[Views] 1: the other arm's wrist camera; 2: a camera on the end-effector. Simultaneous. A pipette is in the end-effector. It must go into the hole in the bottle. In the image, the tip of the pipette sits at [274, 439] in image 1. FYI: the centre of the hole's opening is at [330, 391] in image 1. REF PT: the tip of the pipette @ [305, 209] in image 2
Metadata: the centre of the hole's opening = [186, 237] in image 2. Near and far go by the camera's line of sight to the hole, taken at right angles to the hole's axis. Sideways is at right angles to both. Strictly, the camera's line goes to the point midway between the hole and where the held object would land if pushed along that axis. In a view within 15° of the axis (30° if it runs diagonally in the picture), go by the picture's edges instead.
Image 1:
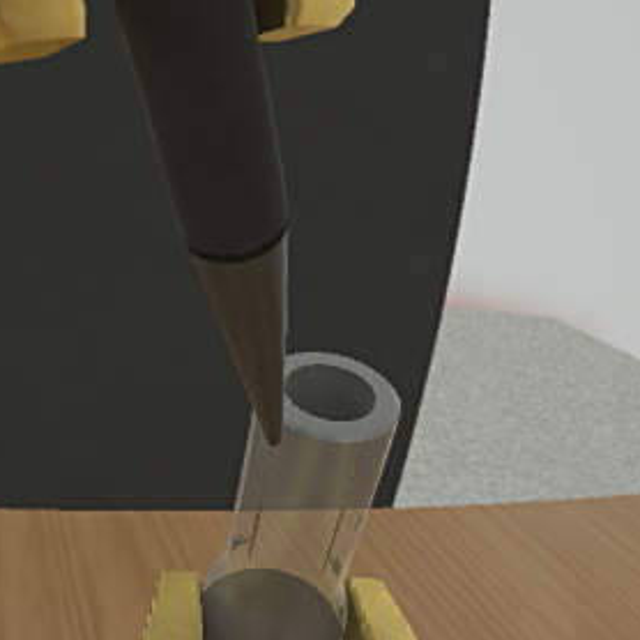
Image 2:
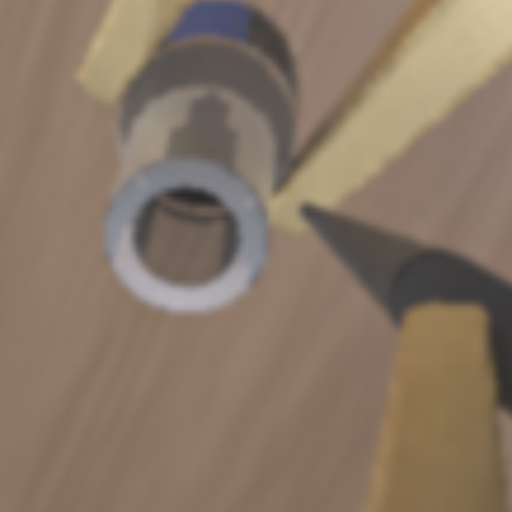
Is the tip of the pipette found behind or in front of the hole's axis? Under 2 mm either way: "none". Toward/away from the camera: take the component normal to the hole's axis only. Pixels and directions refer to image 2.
in front
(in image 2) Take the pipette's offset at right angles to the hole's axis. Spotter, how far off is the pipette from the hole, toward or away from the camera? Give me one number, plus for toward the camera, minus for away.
+3.7 mm
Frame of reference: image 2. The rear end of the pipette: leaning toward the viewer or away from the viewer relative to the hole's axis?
toward
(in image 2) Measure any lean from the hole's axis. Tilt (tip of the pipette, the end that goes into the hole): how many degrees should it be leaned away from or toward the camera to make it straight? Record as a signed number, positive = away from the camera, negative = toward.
-4°
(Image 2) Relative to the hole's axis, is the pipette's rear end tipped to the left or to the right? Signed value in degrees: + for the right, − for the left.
+21
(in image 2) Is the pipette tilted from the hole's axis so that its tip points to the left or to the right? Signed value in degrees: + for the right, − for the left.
-21
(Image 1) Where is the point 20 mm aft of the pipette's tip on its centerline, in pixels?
[245, 280]
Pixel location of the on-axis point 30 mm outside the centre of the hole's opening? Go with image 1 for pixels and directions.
[386, 98]
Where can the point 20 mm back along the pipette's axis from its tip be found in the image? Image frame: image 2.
[403, 275]
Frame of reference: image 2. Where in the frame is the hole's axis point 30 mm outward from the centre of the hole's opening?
[159, 377]
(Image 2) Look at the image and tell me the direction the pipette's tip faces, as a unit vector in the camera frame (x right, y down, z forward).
[-0.31, -0.06, 0.95]
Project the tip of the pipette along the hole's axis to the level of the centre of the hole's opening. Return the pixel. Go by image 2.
[305, 208]
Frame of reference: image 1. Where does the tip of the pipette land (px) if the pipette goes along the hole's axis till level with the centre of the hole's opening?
[273, 443]
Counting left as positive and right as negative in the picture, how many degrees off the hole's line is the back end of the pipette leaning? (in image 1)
11°
